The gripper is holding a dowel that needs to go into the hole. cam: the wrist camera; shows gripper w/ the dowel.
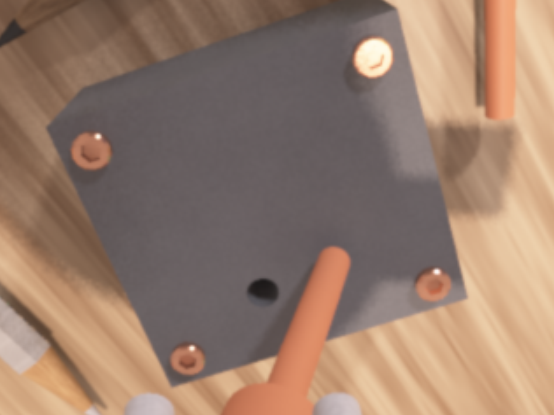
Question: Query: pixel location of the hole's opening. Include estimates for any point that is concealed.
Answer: [262, 292]
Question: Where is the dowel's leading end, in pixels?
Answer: [334, 261]
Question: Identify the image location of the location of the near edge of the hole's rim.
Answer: [260, 278]
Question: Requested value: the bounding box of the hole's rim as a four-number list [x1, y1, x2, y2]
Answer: [246, 278, 279, 307]
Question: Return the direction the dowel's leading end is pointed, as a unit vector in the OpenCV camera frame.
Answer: [0.22, -0.46, 0.86]
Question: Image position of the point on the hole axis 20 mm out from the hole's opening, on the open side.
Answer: [265, 355]
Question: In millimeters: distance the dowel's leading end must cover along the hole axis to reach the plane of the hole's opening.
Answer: 2.5 mm
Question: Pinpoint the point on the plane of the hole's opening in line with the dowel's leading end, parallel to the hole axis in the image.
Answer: [332, 255]
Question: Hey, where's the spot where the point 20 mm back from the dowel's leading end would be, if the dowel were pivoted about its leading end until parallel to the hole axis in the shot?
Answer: [348, 321]
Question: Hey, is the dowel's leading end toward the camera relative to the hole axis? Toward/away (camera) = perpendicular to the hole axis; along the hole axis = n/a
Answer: yes
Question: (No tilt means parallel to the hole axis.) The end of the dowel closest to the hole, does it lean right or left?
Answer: It leans right.
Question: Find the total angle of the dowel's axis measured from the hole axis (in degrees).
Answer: 16°
